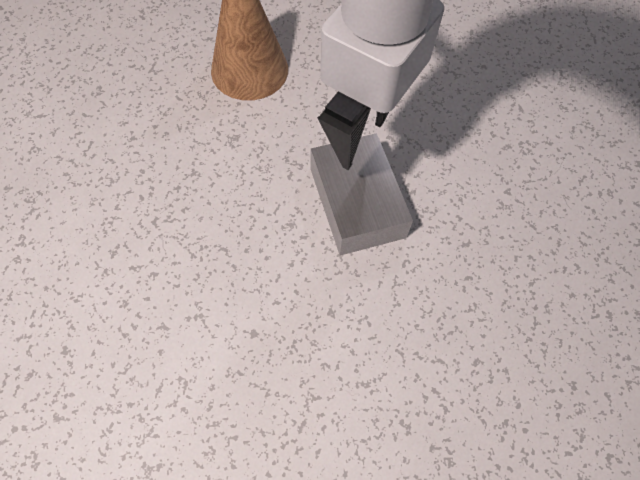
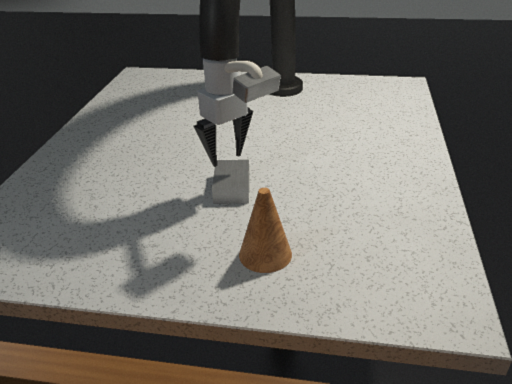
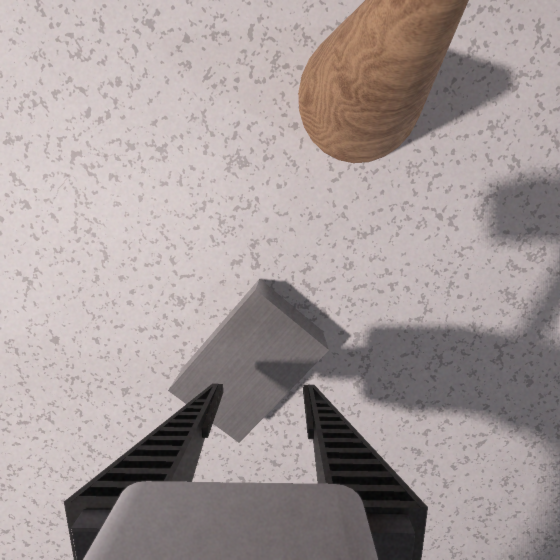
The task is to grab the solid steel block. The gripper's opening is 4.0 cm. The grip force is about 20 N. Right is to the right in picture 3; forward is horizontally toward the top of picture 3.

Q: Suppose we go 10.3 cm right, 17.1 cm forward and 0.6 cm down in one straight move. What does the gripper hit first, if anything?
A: The cone
